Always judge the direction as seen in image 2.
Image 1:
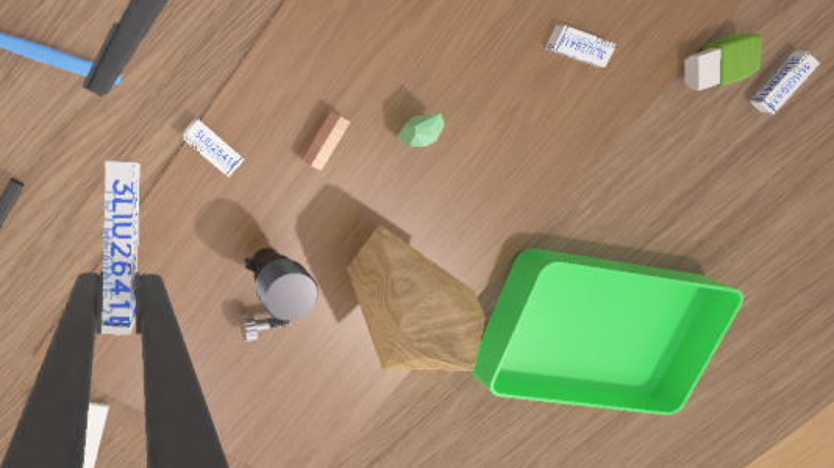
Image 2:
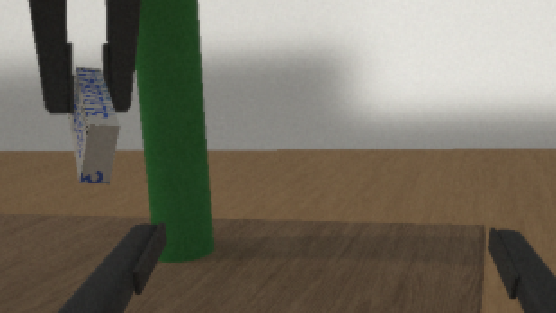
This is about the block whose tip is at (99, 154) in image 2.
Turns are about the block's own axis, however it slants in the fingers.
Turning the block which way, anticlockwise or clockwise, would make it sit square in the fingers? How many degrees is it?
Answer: Anticlockwise, 7°

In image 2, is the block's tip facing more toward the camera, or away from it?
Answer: Toward

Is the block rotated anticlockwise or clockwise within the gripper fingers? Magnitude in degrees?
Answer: Clockwise, 7°
